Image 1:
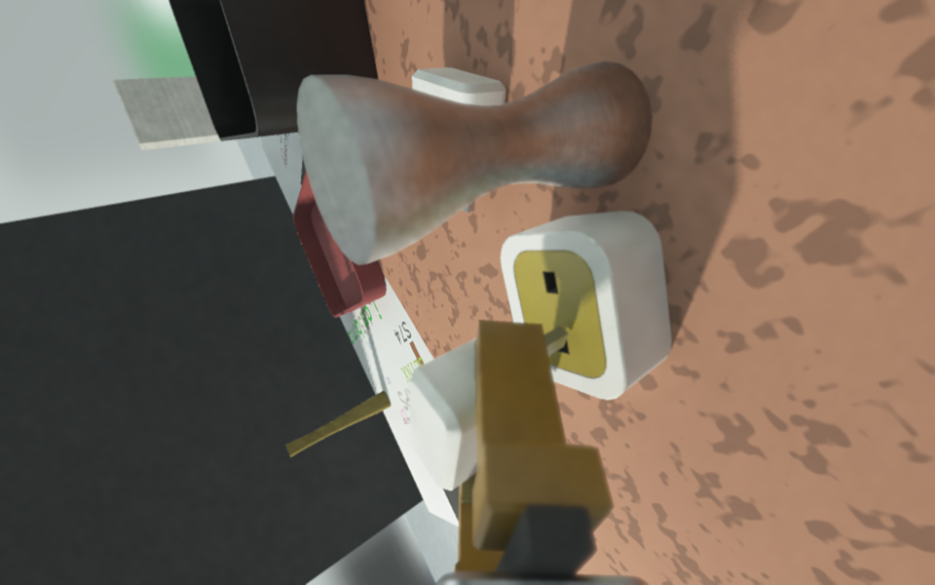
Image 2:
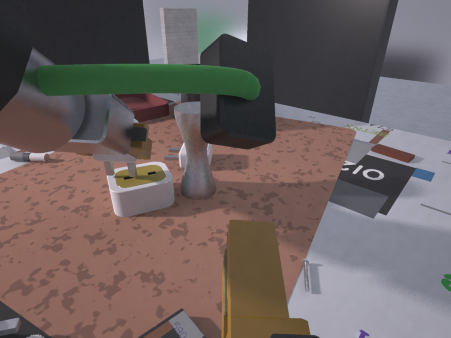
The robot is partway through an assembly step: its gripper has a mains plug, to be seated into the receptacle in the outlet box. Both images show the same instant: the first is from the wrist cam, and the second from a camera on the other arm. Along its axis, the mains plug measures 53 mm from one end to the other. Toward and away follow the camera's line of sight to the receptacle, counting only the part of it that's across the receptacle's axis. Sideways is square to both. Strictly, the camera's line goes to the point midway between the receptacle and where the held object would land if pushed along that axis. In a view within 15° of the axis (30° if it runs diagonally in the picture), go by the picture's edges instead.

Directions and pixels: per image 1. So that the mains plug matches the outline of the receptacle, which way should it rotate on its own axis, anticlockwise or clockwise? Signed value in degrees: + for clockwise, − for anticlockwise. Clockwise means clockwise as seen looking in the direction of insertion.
-31
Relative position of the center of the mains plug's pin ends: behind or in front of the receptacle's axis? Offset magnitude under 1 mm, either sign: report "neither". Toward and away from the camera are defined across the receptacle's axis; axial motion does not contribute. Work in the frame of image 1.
behind
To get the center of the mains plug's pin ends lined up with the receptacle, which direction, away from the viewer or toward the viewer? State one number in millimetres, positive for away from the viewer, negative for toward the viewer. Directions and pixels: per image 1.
-10
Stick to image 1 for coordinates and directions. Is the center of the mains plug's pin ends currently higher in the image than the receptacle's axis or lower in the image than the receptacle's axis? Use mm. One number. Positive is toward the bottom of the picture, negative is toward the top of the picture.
12
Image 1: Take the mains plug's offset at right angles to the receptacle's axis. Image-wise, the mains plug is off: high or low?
Low
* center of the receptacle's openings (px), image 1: [556, 313]
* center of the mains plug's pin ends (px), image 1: [554, 357]
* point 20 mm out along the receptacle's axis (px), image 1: [512, 336]
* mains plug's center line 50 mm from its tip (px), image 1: [435, 431]
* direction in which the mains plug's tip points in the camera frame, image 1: [0.79, -0.34, 0.51]
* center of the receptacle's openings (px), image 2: [140, 175]
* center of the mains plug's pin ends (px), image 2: [122, 175]
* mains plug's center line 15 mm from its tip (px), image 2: [119, 161]
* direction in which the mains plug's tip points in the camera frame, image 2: [0.00, 0.88, 0.47]
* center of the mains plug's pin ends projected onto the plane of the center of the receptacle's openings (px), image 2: [122, 177]
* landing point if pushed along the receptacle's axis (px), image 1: [559, 354]
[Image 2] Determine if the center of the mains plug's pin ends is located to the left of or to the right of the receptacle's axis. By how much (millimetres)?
left, 16 mm
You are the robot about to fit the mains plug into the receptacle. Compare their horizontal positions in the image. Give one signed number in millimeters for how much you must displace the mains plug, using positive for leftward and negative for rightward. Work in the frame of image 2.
-16 mm
